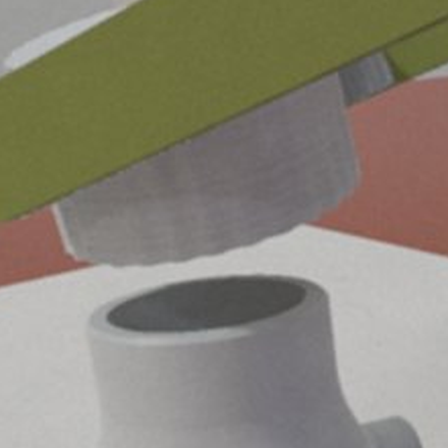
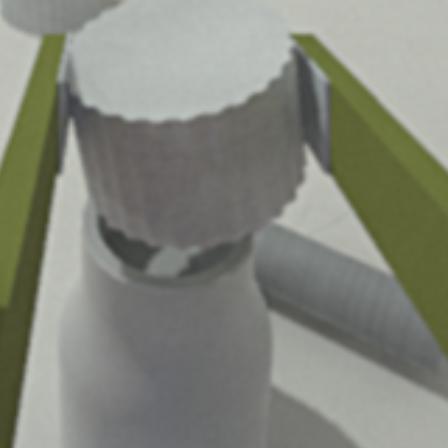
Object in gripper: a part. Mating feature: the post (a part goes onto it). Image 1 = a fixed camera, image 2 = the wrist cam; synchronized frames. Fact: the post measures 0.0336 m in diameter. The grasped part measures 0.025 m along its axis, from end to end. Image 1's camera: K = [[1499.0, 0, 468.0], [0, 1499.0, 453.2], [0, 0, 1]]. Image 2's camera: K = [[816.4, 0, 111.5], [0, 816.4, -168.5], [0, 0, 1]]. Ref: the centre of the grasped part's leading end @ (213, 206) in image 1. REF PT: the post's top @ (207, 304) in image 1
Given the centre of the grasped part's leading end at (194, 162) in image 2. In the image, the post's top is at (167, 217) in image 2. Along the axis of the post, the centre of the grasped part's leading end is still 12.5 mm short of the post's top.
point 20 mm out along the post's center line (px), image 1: (186, 158)
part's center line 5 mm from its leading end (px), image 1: (204, 171)
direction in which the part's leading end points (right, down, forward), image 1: [0.19, 0.86, 0.47]
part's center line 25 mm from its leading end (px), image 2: (175, 47)
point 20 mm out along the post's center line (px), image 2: (170, 131)
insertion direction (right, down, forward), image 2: [0.00, 0.95, 0.32]
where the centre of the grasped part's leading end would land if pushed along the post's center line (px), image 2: (192, 215)
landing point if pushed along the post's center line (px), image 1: (226, 294)

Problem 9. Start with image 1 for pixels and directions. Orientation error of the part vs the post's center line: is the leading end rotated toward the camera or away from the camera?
away

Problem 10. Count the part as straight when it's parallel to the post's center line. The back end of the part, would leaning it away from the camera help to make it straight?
Yes

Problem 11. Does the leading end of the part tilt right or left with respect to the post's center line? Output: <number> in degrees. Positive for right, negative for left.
8

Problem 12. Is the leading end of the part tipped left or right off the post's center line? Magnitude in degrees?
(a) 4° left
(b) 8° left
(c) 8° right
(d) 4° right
c

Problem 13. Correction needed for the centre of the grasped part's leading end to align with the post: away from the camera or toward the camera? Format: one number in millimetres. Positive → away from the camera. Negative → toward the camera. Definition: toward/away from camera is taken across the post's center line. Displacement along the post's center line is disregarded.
-3.9

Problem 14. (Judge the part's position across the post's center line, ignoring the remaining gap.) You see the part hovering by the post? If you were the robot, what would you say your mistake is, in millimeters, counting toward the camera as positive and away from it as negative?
-3.9 mm
